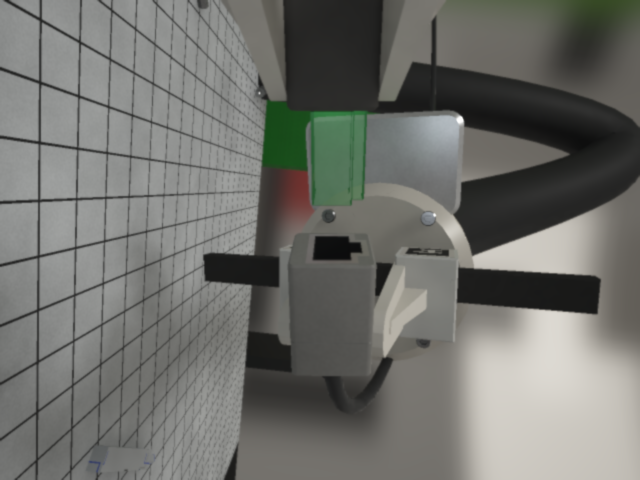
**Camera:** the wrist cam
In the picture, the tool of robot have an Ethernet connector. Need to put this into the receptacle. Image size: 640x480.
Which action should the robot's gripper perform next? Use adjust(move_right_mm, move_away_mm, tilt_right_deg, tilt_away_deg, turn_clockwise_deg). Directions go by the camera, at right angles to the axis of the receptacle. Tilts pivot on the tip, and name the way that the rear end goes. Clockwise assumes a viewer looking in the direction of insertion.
adjust(0.1, 1.8, 0, 0, 0)
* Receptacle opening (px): [332, 247]
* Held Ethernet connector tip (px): [331, 196]
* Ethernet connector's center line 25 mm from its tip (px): [332, 39]
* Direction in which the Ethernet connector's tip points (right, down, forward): [0.00, 0.93, 0.37]
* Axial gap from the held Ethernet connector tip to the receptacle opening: 10.6 mm
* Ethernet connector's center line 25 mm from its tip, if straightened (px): [332, 39]
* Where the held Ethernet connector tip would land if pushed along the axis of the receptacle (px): [331, 251]
